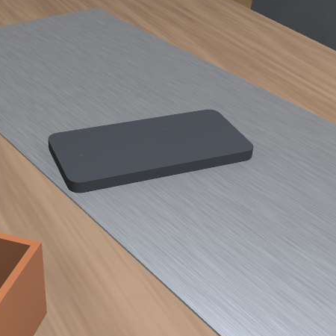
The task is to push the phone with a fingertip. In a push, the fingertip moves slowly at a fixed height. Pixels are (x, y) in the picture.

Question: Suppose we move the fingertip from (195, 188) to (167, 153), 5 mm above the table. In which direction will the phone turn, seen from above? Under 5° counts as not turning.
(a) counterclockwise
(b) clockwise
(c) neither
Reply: a
